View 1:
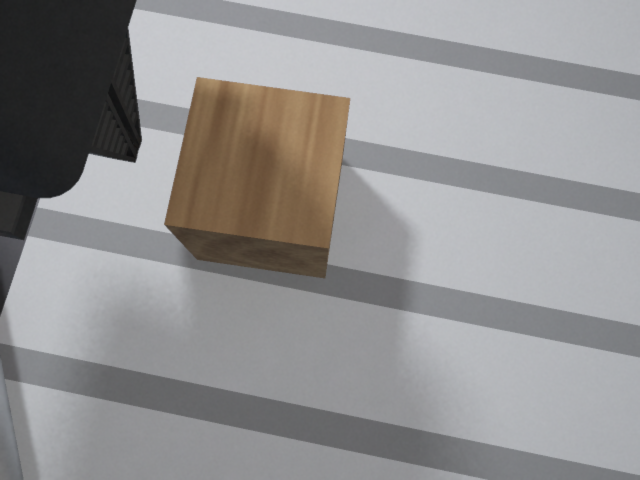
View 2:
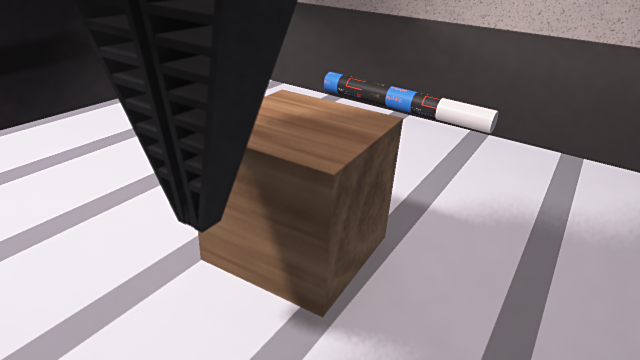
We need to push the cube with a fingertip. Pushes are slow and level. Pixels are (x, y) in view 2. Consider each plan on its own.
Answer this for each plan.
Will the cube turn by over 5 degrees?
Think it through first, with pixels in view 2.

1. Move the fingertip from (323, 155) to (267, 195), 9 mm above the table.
Center of mass: (299, 190)
Looking along the push, its line passes 27 mm right of the center of mass.
Pushing on the right turns it counterclockwise.
Answer: Yes

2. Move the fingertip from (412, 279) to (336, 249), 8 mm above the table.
Center of mass: (299, 190)
Looking along the push, its line passes 1 mm left of the center of mass.
That leaves almost no lever to turn it.
Answer: No

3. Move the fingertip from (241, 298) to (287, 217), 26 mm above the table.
Center of mass: (299, 190)
The line of the push goes through the center of mass.
That leaves almost no lever to turn it.
Answer: No

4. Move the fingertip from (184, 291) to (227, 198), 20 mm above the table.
Center of mass: (299, 190)
Looking along the push, its line passes 30 mm left of the center of mass.
Pushing on the left turns it clockwise.
Answer: Yes

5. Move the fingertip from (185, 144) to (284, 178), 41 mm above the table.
Center of mass: (299, 190)
Looking along the push, its line passes 15 mm right of the center of mass.
Pushing on the right turns it counterclockwise.
Answer: Yes
